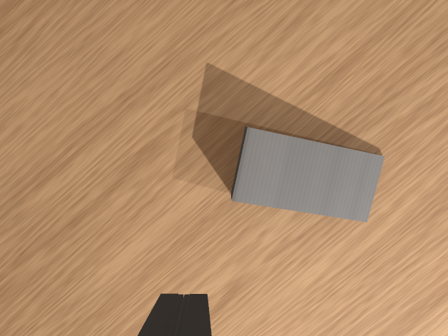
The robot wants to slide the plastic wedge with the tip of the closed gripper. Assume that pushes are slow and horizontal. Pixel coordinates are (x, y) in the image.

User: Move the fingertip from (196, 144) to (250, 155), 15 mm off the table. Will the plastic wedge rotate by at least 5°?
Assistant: No.
